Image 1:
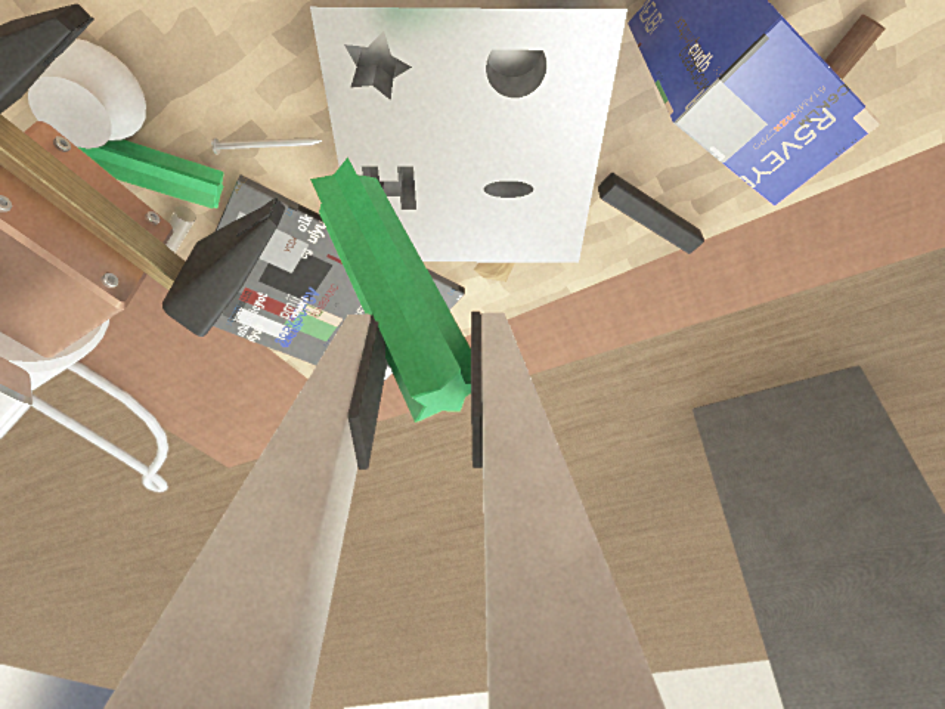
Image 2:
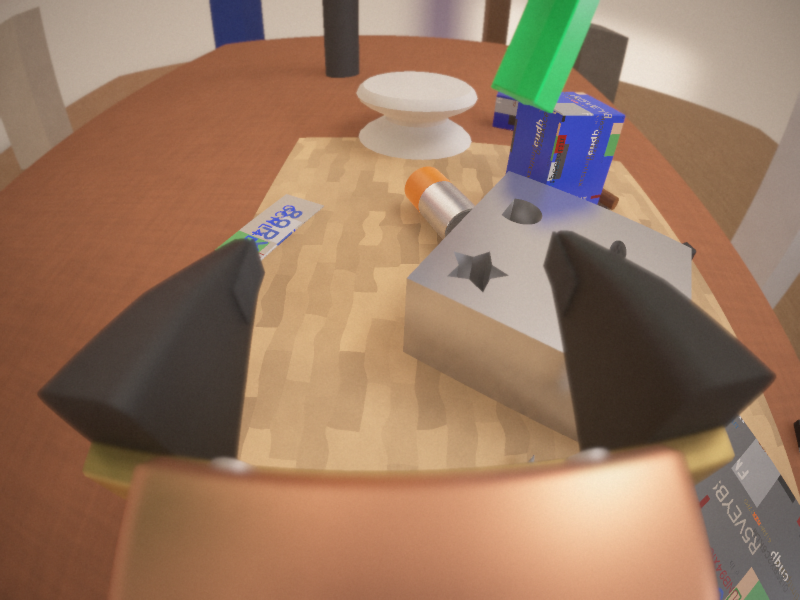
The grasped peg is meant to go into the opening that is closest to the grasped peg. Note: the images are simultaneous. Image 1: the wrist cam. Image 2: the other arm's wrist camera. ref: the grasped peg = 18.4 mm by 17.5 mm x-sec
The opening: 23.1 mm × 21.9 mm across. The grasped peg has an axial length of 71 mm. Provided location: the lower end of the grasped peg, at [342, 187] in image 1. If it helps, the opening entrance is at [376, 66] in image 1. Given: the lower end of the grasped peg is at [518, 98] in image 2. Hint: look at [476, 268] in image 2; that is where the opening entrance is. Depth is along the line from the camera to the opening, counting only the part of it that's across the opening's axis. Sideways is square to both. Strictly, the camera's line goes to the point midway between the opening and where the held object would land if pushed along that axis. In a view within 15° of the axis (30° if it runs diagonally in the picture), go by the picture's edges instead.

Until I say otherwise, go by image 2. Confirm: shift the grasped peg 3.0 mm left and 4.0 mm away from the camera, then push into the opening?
No. Swing the grasped peg's rear end 14.0° left and 22.1° towards the camera, pivoting on its tip. Then make that move, and guide it straight in.
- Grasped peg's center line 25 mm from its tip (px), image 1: [373, 249]
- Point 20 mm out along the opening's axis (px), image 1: [369, 94]
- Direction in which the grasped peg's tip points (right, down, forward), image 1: [-0.42, -0.76, 0.49]
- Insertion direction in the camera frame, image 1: [0.00, -0.76, 0.65]
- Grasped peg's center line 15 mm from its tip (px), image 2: [539, 49]
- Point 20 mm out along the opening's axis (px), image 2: [485, 223]
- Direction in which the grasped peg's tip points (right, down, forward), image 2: [-0.35, 0.82, 0.44]
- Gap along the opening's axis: 65.0 mm
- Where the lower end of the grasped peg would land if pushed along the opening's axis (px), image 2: [483, 277]
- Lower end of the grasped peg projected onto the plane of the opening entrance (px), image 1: [368, 79]
